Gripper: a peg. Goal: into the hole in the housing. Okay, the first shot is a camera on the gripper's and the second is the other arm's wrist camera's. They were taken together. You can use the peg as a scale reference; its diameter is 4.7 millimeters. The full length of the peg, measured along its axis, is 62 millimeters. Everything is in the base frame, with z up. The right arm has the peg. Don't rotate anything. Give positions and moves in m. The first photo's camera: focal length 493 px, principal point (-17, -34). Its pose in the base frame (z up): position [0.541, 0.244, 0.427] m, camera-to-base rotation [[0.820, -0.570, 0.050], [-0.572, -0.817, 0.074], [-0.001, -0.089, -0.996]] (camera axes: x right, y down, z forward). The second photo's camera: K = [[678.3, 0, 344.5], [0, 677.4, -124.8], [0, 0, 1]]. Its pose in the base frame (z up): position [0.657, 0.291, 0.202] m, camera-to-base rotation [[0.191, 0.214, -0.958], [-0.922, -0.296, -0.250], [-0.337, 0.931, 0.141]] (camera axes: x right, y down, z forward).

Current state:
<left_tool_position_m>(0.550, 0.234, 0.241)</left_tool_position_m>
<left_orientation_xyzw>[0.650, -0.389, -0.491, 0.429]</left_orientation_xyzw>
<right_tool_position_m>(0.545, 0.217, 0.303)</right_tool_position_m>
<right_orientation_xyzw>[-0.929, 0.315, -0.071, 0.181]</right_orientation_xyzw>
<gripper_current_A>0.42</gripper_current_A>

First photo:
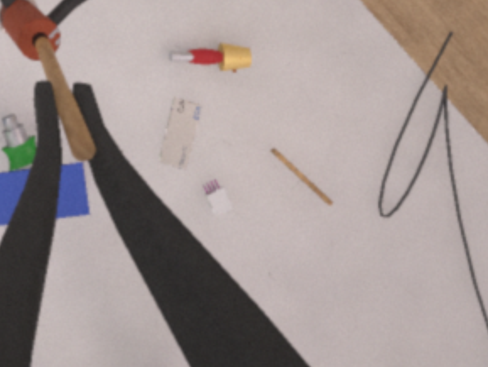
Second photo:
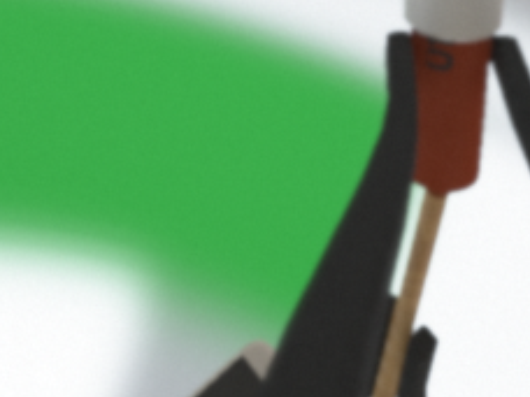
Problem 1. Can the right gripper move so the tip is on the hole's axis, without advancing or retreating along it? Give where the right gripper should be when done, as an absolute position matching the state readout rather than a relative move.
(0.545, 0.217, 0.303)
